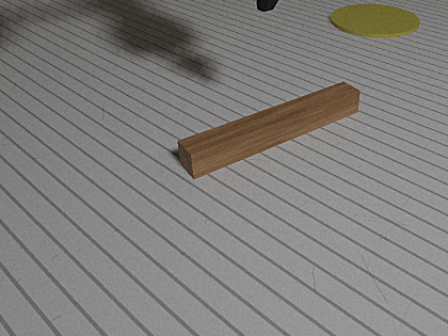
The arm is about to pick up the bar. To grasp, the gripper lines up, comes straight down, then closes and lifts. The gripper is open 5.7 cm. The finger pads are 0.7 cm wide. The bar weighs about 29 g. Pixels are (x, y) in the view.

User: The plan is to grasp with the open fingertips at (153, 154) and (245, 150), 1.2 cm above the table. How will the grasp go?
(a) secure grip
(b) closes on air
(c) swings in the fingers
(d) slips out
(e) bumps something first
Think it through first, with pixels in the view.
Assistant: Way in: clear.
The fingers overlap it by 0.7 cm from their tips.
They meet a corner or a slope.
That's too steep for friction to hold.
Answer: d
